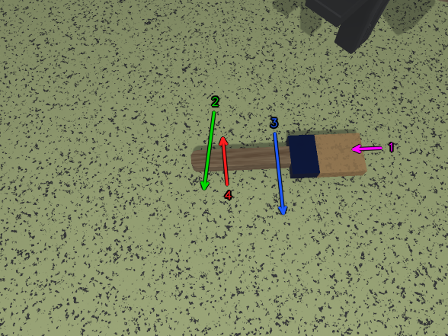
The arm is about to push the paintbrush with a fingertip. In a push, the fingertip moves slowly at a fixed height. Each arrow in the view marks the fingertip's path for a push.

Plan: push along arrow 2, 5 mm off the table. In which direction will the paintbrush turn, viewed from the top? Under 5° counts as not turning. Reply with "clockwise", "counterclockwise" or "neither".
counterclockwise
